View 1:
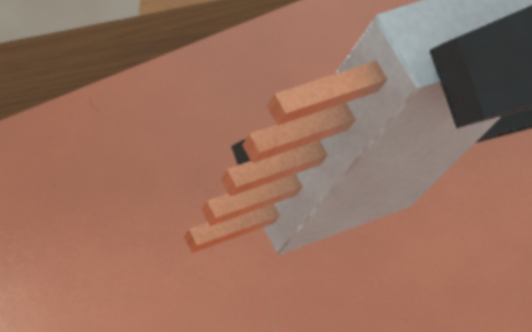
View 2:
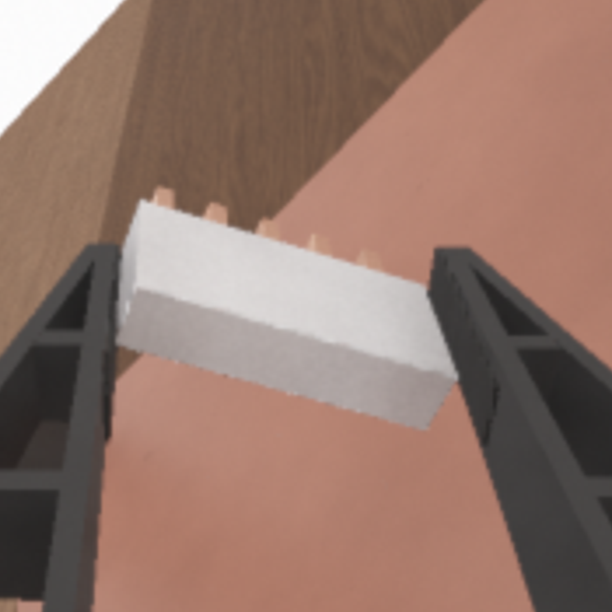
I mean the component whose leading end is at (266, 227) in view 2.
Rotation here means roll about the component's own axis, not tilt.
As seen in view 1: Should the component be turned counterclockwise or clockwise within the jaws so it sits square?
clockwise
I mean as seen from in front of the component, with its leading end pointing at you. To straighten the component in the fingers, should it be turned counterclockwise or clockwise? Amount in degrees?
18° clockwise
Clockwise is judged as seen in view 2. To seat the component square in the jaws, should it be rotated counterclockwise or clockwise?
counterclockwise
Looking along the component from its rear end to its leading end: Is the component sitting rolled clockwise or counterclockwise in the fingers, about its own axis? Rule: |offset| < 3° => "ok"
clockwise
